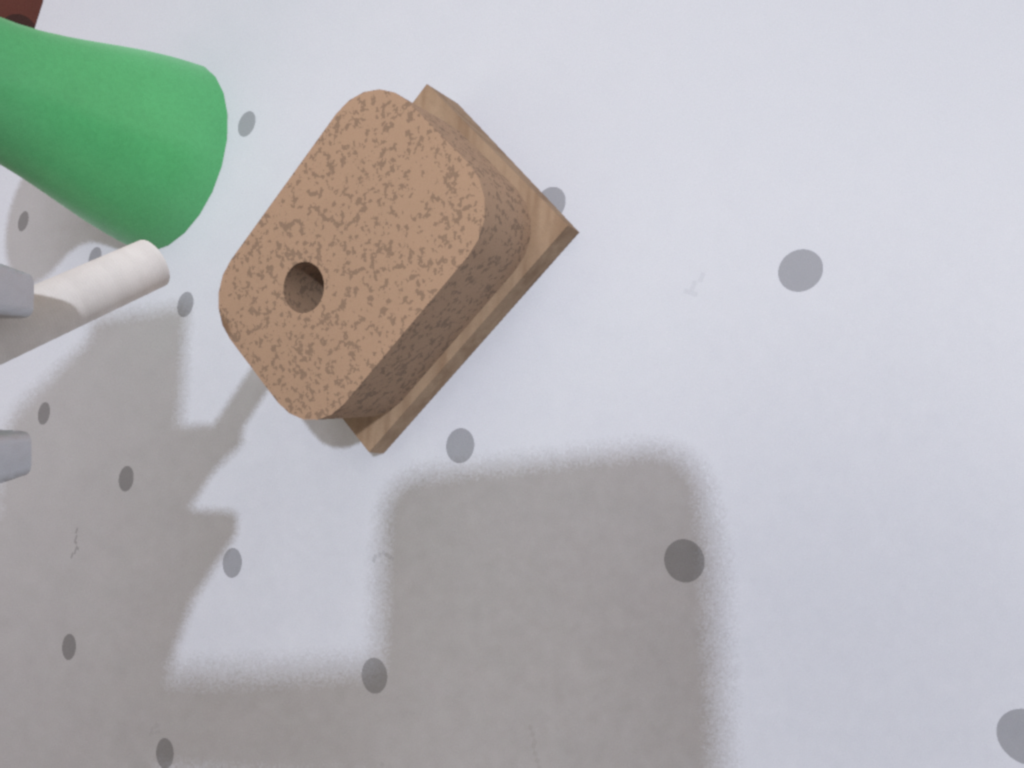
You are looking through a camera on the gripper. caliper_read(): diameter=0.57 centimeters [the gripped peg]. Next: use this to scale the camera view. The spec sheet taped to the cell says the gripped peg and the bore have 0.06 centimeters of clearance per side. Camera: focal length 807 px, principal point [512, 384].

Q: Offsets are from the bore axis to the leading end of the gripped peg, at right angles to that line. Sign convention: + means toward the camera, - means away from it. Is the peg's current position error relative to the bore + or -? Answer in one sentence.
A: The error is -.
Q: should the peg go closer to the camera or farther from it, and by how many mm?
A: closer to the camera, 5.9 mm
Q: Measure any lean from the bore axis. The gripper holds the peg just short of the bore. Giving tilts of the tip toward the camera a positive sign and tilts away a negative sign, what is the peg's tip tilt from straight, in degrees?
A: +6°
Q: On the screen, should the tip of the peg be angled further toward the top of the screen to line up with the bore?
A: No
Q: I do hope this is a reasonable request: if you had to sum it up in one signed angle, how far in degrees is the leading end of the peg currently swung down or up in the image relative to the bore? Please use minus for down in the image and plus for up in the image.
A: +31°
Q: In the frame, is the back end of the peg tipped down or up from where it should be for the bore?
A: down
